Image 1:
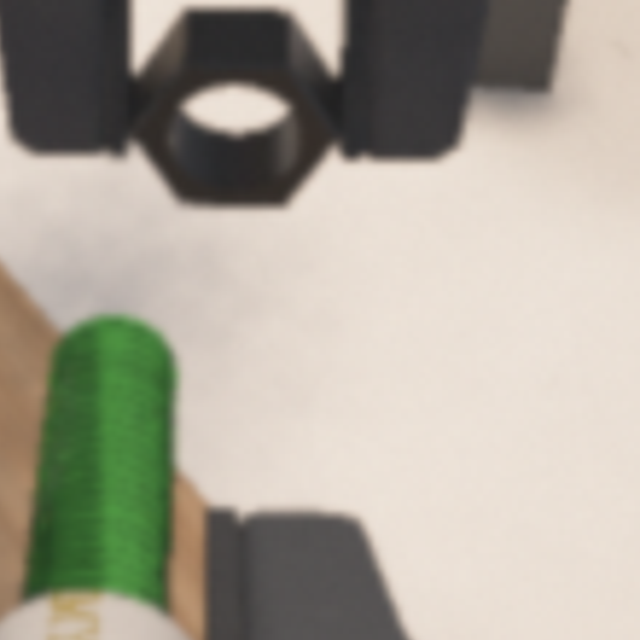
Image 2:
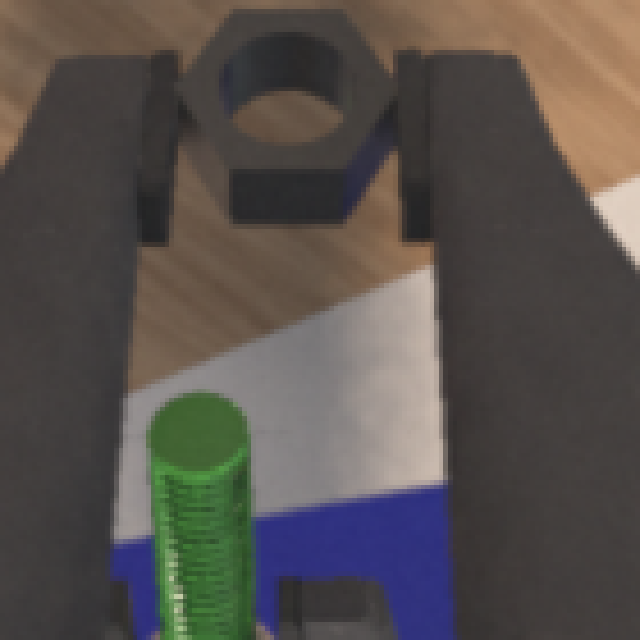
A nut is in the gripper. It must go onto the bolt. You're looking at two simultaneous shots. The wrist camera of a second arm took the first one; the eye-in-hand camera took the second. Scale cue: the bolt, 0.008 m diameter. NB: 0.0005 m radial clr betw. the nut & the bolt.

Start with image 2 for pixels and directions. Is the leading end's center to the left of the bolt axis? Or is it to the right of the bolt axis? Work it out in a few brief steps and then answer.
Leading end at (287, 146), bolt at (198, 431)
Gap along the axis ≈ 29.2 mm
Pushed straight on, it lands at (293, 432)
Its miss has a component of 94.7 px to the right
Scale that way ≈ 13.42 px/mm
Offset = 94.7 / 13.42 = 7.1 mm
So: Right

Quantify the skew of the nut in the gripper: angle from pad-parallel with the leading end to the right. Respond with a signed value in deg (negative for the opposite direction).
-1

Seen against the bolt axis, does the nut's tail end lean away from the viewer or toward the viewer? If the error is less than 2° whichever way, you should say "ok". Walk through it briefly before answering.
If it were straight, the nut would be seen about 45° from end-on
It's seen about 34° from end-on
Its tail end leans 45 - 34 = 11° toward the viewer, so its leading end points away from the viewer
So: Toward
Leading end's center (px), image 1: (234, 140)
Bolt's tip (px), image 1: (114, 367)
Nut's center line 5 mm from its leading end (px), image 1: (235, 95)
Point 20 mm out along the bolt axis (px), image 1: (126, 204)
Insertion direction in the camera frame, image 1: [-0.03, 0.43, -0.90]
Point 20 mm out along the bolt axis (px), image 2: (188, 242)
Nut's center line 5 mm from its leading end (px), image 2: (287, 102)
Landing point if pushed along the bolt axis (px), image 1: (233, 368)

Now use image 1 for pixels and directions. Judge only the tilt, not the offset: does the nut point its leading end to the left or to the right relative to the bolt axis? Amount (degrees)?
0°

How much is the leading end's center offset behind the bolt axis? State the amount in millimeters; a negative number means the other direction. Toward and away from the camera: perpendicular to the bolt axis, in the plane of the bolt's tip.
-0.3
